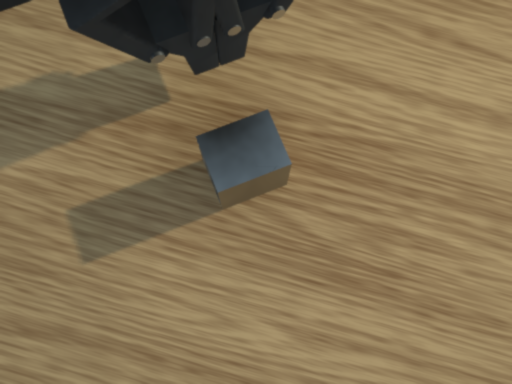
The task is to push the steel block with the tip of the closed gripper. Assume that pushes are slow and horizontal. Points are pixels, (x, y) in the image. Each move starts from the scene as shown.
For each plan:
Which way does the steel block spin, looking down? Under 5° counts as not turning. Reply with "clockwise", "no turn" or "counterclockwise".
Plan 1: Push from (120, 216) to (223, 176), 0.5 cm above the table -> no turn
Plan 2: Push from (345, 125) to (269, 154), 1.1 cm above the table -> no turn
